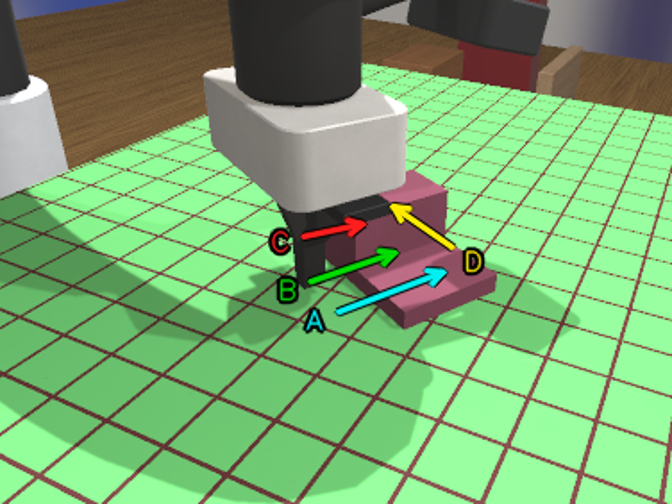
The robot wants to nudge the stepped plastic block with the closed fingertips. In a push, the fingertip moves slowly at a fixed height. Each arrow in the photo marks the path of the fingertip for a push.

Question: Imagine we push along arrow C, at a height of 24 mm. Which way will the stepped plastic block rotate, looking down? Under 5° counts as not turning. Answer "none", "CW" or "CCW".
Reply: CW
